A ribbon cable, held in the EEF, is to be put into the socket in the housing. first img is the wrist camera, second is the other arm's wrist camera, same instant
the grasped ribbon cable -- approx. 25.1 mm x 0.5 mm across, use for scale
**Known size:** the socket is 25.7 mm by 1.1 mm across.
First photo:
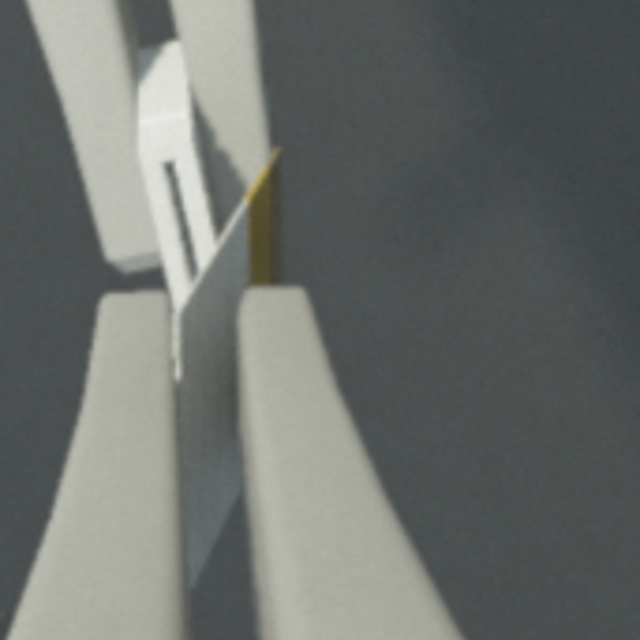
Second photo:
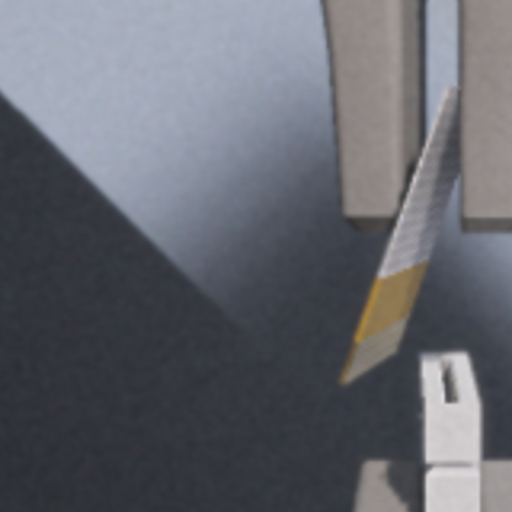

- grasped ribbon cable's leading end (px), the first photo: (280, 276)
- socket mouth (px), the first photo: (198, 293)
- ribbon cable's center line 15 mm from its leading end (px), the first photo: (230, 368)
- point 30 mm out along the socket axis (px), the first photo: (211, 491)
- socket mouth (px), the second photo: (447, 377)
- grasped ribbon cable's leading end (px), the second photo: (369, 366)
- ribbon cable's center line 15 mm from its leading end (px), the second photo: (422, 218)
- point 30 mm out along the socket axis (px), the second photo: (446, 63)
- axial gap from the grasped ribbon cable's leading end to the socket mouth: 1.2 mm
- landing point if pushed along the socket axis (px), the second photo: (369, 378)
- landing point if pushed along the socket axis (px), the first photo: (279, 270)
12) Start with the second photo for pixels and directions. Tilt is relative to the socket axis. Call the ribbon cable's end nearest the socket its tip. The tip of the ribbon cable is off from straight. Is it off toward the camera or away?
away
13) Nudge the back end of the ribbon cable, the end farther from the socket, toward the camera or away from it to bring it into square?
Away from it
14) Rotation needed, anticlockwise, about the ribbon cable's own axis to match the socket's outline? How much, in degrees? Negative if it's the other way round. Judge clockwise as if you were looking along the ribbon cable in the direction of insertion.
11
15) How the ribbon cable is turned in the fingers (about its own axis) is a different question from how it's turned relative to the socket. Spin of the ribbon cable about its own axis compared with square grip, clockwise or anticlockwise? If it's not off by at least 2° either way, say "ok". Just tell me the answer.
ok
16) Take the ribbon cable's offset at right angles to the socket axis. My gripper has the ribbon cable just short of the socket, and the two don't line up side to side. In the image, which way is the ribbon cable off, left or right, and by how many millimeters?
Left, 7.5 mm
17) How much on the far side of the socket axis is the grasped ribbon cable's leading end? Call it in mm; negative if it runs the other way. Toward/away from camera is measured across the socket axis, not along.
-0.7
